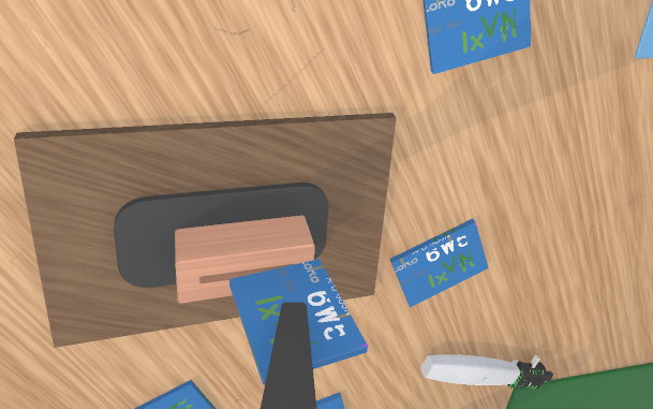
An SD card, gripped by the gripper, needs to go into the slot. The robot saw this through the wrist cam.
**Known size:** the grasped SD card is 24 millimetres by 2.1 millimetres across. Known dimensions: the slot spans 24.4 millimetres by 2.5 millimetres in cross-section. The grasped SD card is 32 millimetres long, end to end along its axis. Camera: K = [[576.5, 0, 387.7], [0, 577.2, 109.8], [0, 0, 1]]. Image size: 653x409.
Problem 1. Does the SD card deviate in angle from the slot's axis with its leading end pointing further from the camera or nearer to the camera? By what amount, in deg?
Nearer, 1 degree

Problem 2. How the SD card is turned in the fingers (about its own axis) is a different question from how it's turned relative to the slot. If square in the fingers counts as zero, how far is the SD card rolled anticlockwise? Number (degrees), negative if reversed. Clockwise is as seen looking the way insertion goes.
0

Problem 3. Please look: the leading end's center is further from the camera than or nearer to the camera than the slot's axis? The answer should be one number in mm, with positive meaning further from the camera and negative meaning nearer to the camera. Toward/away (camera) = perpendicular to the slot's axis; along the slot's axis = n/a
-2

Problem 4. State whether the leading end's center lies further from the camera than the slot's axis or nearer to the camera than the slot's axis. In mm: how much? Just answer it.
Nearer, 2 mm

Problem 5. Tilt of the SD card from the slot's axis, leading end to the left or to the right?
Left

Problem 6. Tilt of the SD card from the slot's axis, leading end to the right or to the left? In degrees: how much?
Left, 7 degrees

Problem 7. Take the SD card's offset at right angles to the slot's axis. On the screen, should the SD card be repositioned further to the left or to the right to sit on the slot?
It should be repositioned further to the left.

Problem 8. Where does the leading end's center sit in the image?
(275, 271)

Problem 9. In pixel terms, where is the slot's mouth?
(248, 274)

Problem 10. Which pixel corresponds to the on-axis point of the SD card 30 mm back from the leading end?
(314, 358)

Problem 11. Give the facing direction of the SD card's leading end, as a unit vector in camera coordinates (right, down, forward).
[-0.44, -0.42, 0.80]

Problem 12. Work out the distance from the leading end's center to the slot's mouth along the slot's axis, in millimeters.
4 mm

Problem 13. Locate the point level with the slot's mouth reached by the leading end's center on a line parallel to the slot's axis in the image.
(273, 260)
